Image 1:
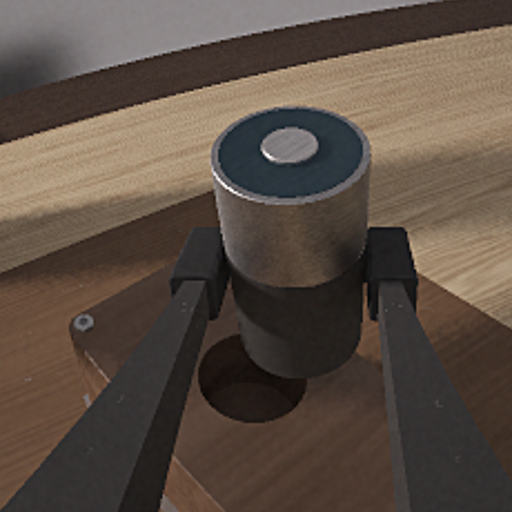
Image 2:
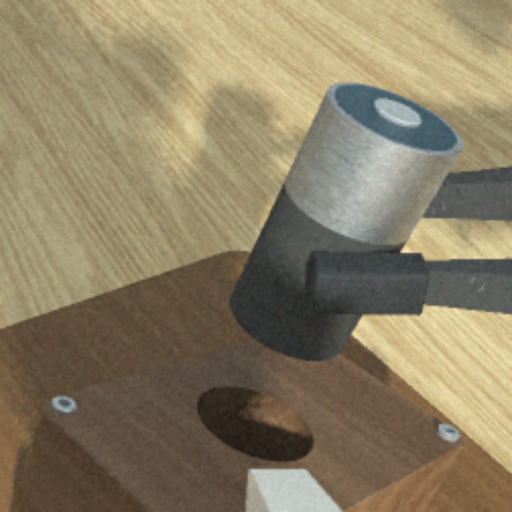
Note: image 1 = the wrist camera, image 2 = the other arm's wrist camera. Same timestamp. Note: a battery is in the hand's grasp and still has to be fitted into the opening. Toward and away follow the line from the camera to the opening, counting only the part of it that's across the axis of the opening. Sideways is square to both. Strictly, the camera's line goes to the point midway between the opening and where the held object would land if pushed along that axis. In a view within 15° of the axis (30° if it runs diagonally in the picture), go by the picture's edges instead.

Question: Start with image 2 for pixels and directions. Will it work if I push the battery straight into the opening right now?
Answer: Not yet. Tilt the battery's rear end 5° to the left and 7° away from the viewer, pivoting on its leading end. Move the battery 2.8 mm to the right and 12.0 mm toward the viewer. Then push it straight in.
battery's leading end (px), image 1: (301, 328)
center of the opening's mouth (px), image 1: (252, 375)
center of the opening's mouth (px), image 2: (255, 422)
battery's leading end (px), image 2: (286, 320)
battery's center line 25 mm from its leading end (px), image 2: (326, 245)
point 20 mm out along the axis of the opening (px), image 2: (280, 361)
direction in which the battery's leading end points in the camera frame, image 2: [-0.27, 0.73, 0.62]
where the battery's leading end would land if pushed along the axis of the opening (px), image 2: (254, 398)
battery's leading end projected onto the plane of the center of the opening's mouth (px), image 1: (292, 381)
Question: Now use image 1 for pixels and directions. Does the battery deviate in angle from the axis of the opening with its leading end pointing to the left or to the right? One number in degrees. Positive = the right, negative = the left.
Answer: +8
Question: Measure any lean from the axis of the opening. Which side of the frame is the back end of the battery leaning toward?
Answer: Left
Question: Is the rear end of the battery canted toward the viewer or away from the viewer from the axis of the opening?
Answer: toward
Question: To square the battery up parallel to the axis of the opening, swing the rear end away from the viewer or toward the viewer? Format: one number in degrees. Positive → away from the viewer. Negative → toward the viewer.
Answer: +3
